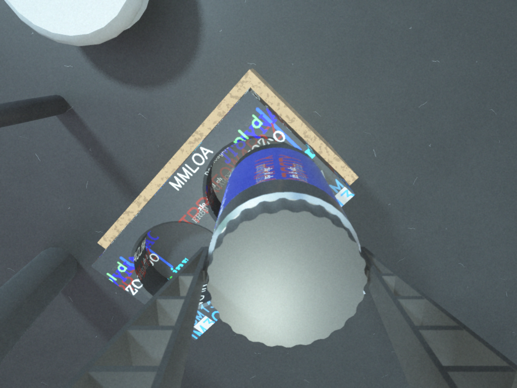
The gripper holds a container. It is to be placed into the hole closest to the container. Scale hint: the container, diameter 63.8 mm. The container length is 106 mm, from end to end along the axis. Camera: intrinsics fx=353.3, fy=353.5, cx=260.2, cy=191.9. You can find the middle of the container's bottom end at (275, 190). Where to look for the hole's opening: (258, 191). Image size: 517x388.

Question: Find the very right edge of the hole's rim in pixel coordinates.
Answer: (310, 188)

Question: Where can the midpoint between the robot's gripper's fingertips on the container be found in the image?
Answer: (282, 252)

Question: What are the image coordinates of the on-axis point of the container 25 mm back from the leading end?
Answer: (277, 204)

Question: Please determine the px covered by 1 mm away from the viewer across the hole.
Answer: 1.4

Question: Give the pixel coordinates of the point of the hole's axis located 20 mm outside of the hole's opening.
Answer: (257, 202)

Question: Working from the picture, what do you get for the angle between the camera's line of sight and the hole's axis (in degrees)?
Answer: 20

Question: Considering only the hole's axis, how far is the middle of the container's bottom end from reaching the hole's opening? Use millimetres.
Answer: 0.1 mm

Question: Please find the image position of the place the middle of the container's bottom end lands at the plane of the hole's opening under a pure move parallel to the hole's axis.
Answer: (275, 190)
